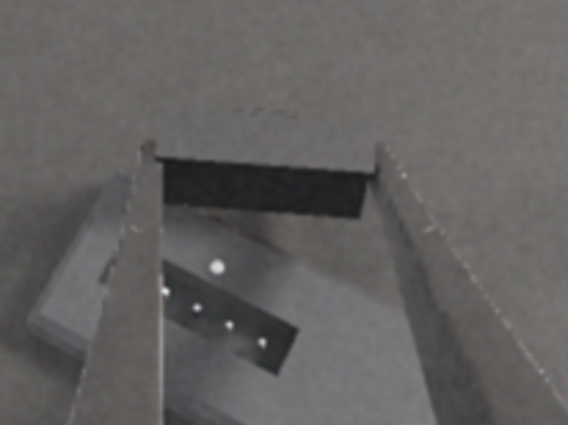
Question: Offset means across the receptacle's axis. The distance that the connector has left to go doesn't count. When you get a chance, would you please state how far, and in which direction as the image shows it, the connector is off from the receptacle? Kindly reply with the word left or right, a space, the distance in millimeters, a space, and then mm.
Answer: right 8.1 mm

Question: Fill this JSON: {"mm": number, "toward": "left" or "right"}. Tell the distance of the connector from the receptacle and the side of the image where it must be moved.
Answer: {"mm": 8.1, "toward": "left"}

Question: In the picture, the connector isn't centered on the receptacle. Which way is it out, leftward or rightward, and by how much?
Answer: Rightward, 8.1 mm

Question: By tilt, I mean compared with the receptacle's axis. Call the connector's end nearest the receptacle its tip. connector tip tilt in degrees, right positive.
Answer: 3

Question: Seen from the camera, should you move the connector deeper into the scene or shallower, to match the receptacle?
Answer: Shallower

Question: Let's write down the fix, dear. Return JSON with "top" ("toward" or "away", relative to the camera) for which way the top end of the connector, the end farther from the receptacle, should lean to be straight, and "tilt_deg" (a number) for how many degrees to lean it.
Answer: {"top": "toward", "tilt_deg": 6}

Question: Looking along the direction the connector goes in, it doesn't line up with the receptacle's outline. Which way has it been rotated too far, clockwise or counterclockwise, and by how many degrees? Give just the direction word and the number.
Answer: counterclockwise 22

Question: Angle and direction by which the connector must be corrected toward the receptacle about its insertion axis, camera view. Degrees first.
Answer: 22° clockwise

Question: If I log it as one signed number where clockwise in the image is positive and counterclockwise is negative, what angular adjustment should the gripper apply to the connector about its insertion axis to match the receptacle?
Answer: 22°

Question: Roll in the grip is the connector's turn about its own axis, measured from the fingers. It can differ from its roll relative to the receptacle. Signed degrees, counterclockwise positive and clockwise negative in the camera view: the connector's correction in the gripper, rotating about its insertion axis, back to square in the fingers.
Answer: 6°

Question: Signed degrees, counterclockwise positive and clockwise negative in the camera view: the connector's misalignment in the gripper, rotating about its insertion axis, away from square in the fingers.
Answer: -6°

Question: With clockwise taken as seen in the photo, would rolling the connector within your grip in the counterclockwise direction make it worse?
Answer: No
